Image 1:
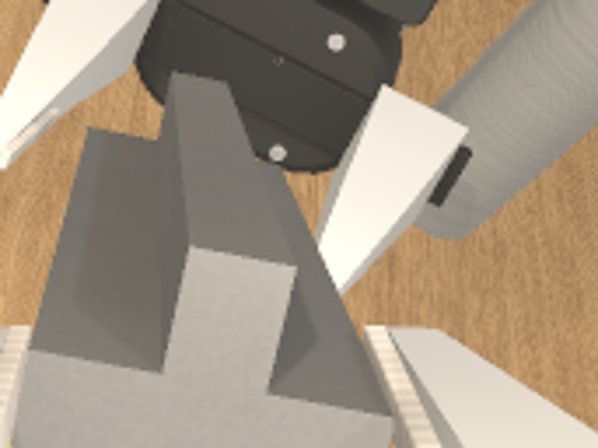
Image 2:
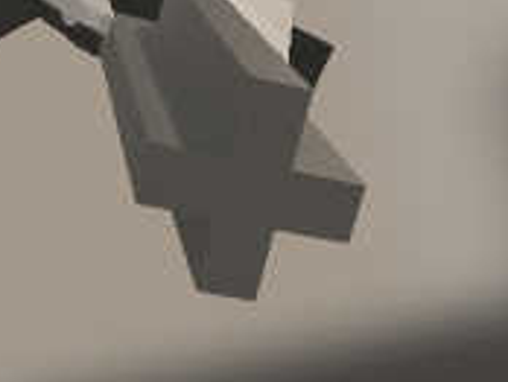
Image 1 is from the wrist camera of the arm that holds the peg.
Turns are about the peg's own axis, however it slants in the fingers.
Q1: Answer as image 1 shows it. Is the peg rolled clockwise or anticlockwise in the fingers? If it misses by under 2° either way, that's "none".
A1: Clockwise
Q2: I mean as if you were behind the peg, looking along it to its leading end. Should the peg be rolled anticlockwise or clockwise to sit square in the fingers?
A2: Anticlockwise
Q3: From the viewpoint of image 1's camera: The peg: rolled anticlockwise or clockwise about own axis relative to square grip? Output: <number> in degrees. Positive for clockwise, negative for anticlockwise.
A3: 12
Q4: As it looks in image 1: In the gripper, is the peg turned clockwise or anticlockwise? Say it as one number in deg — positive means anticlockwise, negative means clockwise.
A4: -12
